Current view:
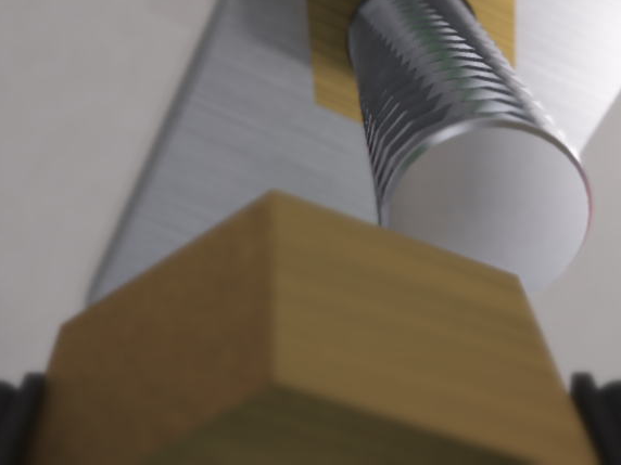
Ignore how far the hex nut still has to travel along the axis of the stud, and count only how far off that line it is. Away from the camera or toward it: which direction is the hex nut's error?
Away from the camera.

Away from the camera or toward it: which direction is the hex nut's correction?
Toward the camera.

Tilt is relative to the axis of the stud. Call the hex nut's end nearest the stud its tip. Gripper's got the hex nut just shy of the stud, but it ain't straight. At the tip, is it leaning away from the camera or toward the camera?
Toward

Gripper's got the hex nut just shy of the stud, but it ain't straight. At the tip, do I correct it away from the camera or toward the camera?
Away

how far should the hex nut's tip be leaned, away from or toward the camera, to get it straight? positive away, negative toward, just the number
+6°

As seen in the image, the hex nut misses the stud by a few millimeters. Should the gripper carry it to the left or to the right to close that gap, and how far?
To the right, 14 mm

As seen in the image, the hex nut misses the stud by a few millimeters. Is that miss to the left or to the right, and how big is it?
To the left, 14 mm

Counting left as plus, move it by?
-14 mm
